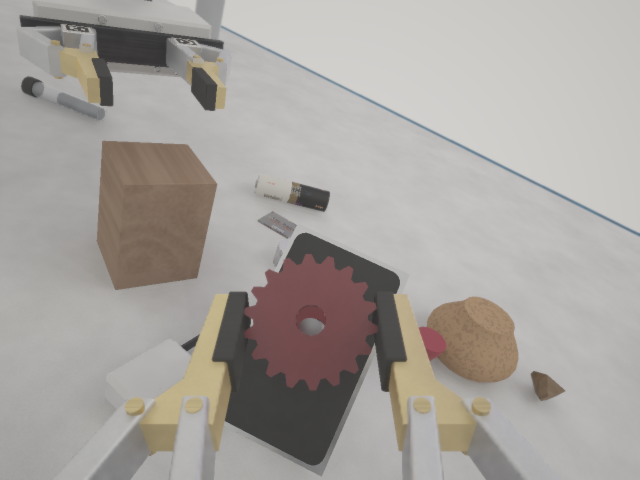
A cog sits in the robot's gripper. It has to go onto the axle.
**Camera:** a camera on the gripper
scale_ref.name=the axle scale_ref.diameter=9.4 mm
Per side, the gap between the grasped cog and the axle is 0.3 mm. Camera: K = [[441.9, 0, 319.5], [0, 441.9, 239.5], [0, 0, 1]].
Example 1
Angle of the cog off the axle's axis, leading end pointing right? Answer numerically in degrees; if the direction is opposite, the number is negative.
-1.6
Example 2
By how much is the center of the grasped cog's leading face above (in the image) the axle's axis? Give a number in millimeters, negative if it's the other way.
+3.5
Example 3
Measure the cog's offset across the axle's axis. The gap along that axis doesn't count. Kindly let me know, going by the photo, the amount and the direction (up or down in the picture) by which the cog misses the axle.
Up, 3.5 mm
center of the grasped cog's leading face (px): (311, 320)
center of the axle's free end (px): (309, 330)
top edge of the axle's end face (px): (310, 317)
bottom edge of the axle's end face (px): (309, 343)
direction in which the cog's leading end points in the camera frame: [0.00, 0.20, 0.98]
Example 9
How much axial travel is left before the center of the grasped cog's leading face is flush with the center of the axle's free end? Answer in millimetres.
Hard to tell from nearly end-on: roughly 7 to 25 mm. A side view would settle it.
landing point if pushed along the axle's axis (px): (312, 321)
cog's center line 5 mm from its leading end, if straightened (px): (310, 320)
